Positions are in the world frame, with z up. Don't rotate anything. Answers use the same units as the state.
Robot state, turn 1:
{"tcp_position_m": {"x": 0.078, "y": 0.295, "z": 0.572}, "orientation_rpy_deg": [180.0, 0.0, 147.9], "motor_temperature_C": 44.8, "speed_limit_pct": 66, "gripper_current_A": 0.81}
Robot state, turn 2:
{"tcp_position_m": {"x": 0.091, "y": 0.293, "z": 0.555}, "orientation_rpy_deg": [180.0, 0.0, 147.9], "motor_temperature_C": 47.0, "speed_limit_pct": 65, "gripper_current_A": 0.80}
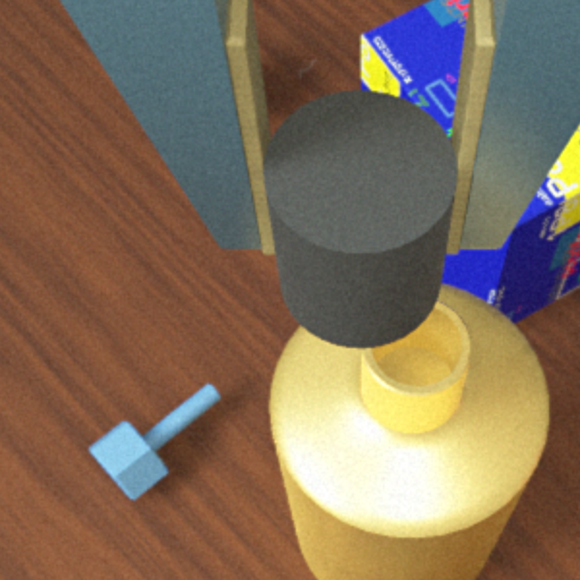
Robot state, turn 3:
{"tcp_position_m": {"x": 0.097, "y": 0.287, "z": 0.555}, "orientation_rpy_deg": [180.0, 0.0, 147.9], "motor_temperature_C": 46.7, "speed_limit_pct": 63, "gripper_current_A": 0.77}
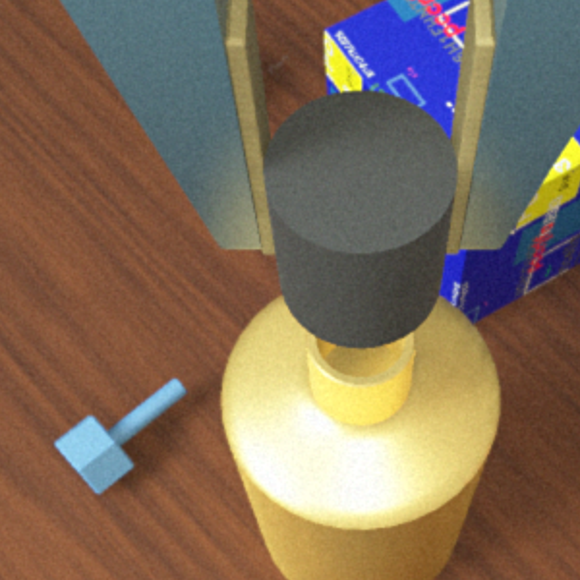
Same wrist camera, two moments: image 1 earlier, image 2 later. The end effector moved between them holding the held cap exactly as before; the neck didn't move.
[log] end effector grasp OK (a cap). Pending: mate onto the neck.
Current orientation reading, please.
[180.0, 0.0, 147.9]
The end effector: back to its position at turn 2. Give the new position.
{"x": 0.091, "y": 0.293, "z": 0.555}
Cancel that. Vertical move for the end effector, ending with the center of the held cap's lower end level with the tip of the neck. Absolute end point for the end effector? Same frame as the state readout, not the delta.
{"x": 0.097, "y": 0.287, "z": 0.538}
